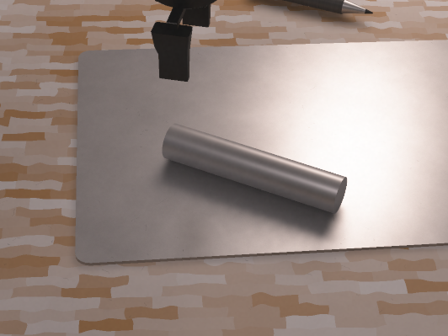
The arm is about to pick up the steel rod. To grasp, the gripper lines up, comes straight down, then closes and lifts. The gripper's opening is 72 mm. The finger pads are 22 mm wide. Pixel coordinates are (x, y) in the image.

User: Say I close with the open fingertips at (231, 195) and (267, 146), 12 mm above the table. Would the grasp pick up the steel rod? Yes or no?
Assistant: Yes
